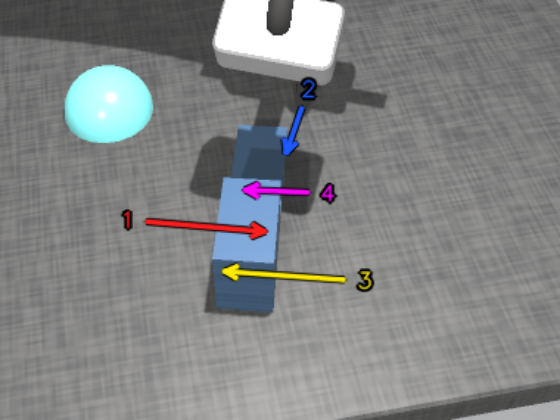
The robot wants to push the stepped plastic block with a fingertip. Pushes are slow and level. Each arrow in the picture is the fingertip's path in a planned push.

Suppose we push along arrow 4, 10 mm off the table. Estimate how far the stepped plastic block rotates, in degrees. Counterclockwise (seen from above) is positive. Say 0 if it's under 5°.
23
